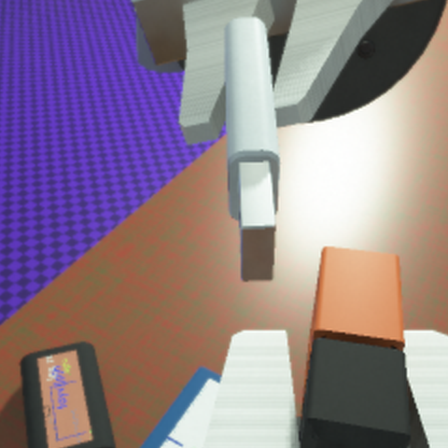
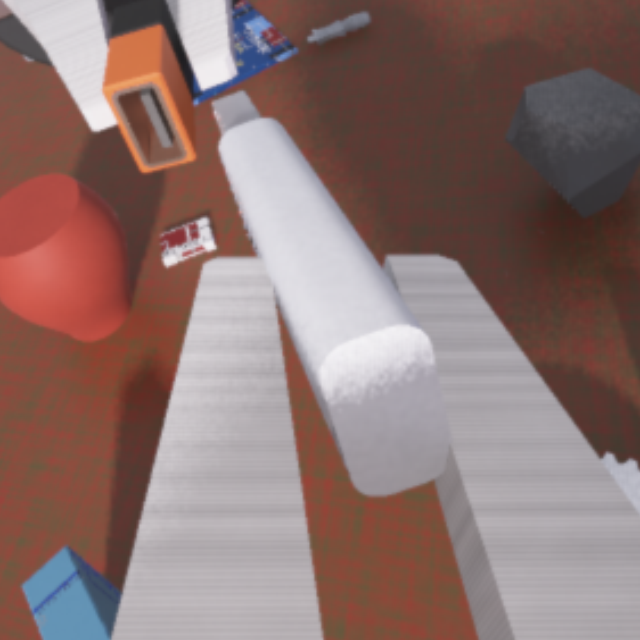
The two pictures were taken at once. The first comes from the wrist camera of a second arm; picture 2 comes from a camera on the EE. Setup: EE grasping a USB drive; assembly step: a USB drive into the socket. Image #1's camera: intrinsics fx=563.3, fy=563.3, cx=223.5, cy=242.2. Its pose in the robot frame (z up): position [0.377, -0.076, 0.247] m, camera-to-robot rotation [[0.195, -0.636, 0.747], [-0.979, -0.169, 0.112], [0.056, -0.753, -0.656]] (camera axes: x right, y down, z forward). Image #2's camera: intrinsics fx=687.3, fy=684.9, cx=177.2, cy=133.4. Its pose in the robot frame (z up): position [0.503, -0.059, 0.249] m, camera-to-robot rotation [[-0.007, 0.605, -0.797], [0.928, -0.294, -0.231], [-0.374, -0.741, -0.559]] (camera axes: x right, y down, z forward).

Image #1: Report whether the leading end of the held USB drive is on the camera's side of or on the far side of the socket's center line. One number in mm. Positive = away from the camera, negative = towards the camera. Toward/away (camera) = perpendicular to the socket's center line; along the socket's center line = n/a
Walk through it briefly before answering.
Image #1: tip at (257, 256), socket at (350, 298)
Image #2: tip at (240, 136), socket at (150, 126)
Let g be the gap along the axis, d the offset away from image #1's camera, and s the offset to the right in image #1
s ≈ -12.3 mm
In image #1 it looks 4.9 mm out along the axis: 0.7 g - 0.71 d - 0.09 s = 4.9
In image #2 it looks 0.6 mm out along the axis: 0.61 g + 0.73 d + 0.31 s = 0.6
Solving: g = 6.3 mm, d = 0.8 mm
=> 0.8
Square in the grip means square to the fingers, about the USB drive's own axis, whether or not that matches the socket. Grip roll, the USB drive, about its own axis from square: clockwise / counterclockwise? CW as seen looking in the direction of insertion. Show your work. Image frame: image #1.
Across its tip, its midline runs from (240, 256) to (274, 255)
Square in the fingers, that would run from (241, 259) to (274, 252)
So it's rolled about 18° counterclockwise
=> Counterclockwise
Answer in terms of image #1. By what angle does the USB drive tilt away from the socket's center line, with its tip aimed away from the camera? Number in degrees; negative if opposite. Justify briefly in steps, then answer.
Tip at (257, 256)
30 mm back along its center line: (249, 113)
If it were straight, that would be at (283, 145)
The difference has a component of 31.8 px towards the camera
At about 5.3 px/mm, that's 31.8 / 5.3 = 6.0 mm
Its back end leans asin(6.0 / 30) = 12° that way, so its tip points away from the camera
=> 12
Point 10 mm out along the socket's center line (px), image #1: (352, 246)
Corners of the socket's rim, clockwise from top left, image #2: (115, 96), (152, 85), (183, 155), (148, 164)
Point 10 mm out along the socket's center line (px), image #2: (148, 174)
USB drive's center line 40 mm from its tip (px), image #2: (351, 344)
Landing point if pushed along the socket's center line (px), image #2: (237, 107)
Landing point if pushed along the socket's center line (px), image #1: (250, 288)
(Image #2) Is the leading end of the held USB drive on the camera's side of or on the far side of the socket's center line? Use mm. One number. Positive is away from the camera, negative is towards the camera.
-2.9
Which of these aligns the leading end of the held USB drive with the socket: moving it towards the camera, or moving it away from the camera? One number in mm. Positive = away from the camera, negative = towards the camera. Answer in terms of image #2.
2.9
